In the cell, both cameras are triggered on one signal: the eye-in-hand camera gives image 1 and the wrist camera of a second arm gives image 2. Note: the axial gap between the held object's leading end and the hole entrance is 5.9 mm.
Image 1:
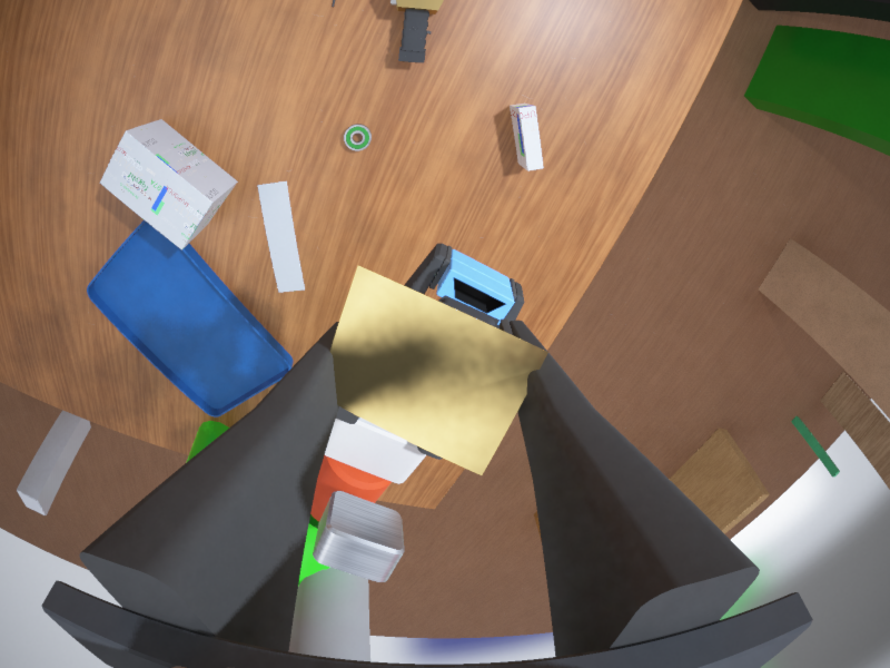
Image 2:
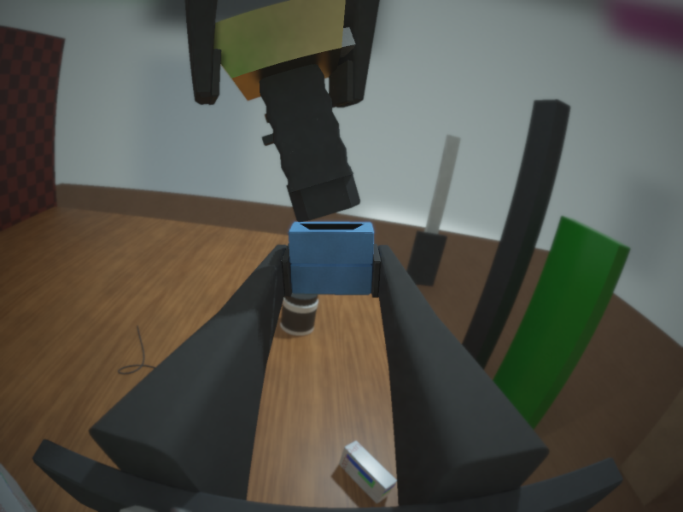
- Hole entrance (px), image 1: [475, 298]
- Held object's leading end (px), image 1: [469, 315]
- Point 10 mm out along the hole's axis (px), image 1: [476, 310]
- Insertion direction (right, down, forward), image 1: [0.04, -0.52, 0.86]
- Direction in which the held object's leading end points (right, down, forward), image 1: [0.21, -0.25, 0.94]
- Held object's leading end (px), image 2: [330, 213]
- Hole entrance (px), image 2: [331, 226]
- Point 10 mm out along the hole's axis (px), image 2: [331, 198]
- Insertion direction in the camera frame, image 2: [0.00, 0.93, 0.38]
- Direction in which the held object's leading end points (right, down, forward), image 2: [0.28, 0.94, 0.21]
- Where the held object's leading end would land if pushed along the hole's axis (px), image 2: [330, 230]
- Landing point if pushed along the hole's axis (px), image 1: [468, 307]
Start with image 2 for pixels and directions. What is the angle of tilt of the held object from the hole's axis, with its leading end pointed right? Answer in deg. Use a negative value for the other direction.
+16.0
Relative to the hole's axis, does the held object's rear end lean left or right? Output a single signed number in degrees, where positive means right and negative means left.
-16.0
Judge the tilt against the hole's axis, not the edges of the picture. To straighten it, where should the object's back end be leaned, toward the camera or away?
It should be leaned toward the camera.
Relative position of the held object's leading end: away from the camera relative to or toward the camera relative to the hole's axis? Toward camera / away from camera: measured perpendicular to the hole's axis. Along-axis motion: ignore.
Toward
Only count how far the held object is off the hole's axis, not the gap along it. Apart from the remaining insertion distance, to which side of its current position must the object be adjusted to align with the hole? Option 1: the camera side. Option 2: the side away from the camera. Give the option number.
2
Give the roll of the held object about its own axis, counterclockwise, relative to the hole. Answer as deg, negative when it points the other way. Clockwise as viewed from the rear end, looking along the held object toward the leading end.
+7.5
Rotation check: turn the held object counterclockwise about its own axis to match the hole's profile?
No
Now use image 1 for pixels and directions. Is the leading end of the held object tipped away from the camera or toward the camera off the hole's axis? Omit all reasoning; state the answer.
Away
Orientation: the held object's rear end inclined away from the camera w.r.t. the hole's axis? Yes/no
No
